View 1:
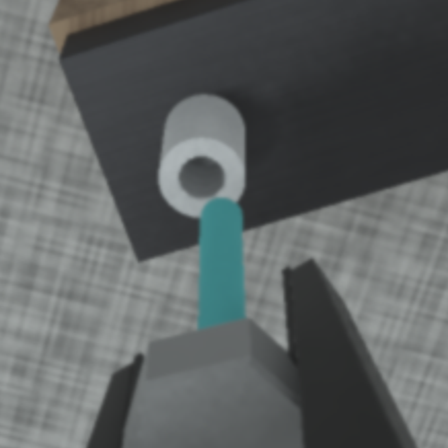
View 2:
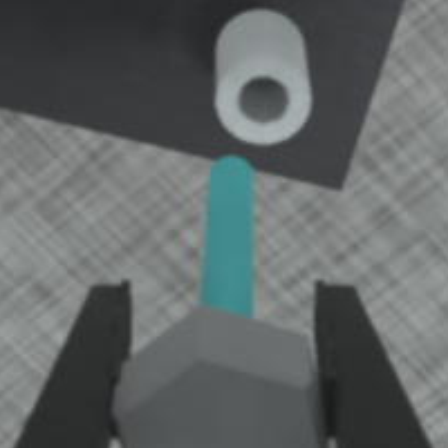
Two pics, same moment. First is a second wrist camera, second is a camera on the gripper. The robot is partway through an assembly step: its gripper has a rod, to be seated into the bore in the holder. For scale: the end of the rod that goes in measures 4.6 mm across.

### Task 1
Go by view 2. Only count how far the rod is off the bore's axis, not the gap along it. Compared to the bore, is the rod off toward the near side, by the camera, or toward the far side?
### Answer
Toward the far side, 0.9 mm.

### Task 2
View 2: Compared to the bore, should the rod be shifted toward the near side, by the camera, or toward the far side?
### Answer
Toward the near side, 0.9 mm.

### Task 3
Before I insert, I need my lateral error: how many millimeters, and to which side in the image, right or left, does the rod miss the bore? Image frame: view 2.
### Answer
3.8 mm, left
